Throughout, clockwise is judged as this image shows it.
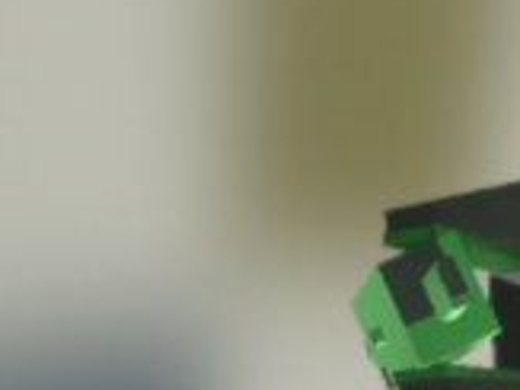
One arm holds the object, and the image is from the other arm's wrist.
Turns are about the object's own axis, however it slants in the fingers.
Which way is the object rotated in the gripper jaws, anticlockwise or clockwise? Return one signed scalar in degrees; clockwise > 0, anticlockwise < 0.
-19.7

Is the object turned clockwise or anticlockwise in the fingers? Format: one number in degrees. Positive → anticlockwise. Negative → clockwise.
19.7
